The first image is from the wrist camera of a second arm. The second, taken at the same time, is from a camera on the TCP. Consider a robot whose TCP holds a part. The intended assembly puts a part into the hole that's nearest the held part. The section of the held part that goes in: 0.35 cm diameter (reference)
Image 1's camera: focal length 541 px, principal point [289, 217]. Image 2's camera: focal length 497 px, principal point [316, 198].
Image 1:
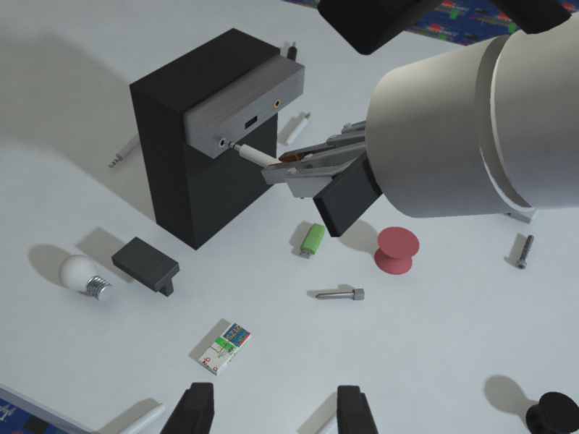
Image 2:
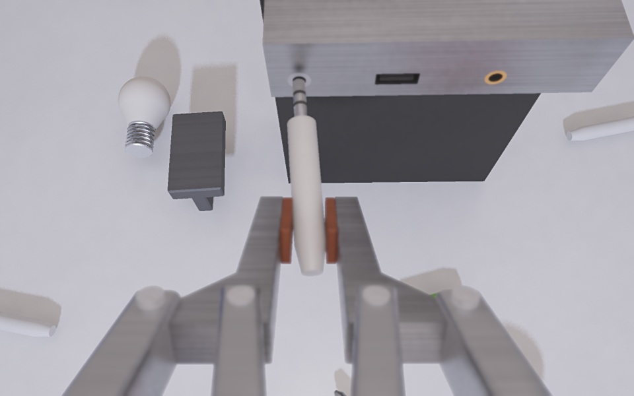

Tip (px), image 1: [224, 141]
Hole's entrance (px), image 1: [222, 142]
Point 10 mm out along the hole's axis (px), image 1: [234, 149]
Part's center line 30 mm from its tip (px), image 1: [264, 160]
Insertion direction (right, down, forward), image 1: [-0.79, -0.47, 0.39]
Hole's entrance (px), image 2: [299, 80]
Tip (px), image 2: [298, 81]
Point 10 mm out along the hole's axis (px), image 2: [298, 109]
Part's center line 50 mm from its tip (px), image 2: [310, 252]
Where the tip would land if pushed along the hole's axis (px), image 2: [298, 75]
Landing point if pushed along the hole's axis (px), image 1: [222, 140]
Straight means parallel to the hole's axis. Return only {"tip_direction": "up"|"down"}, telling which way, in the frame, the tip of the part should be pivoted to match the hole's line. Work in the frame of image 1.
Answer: {"tip_direction": "up"}
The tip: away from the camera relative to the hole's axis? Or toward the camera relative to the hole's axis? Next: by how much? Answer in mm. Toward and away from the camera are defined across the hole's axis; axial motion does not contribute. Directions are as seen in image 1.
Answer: Toward, 1.8 mm
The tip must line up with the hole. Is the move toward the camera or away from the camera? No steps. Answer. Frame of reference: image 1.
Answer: Away
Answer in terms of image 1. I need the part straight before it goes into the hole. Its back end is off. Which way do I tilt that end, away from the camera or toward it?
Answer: Toward the camera.
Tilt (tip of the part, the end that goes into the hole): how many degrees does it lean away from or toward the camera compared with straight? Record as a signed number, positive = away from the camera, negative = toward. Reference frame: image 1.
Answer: -3°
